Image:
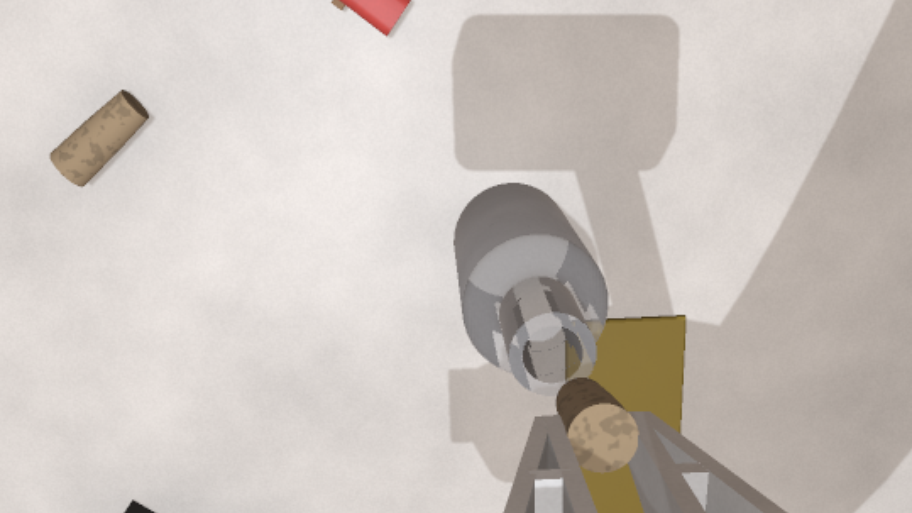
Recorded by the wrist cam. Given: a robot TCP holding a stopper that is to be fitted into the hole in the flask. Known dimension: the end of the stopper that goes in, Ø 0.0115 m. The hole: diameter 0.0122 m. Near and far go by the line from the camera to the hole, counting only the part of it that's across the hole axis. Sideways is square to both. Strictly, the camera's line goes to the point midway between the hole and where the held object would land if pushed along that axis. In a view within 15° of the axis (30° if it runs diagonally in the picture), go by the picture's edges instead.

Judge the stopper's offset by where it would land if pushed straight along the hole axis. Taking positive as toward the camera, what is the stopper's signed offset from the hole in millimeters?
-8.2 mm

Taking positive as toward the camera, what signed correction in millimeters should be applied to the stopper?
+8.2 mm

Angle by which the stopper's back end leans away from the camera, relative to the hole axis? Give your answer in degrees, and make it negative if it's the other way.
-8

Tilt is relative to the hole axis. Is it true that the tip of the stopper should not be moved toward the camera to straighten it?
No

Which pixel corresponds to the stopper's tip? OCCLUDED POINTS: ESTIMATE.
x=581, y=402

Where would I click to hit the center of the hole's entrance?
x=552, y=354

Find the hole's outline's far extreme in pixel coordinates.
x=562, y=381

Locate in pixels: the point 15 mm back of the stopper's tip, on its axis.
x=592, y=420

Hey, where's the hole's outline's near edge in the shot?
x=542, y=328

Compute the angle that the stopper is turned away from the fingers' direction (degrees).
11

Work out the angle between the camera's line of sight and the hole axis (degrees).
20

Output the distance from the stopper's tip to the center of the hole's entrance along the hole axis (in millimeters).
8.4

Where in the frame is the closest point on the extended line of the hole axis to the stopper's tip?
x=557, y=368

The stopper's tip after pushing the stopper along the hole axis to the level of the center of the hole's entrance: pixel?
x=575, y=387

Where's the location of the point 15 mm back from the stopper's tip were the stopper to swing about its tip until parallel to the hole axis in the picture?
x=592, y=432

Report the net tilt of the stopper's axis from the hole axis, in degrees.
8
